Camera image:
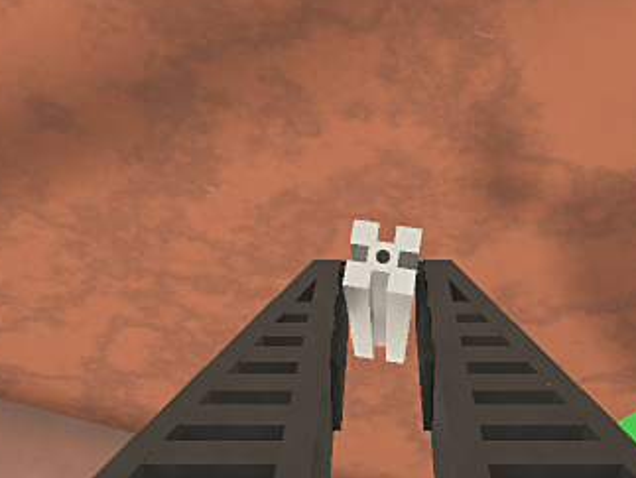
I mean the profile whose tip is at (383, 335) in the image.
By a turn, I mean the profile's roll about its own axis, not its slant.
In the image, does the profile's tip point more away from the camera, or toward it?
away
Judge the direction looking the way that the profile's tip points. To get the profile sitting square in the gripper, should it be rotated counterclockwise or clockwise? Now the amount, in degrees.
9 degrees counterclockwise
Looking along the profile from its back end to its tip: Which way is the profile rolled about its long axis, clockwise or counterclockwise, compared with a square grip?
clockwise
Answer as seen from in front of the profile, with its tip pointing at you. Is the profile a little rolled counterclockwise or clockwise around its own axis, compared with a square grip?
counterclockwise
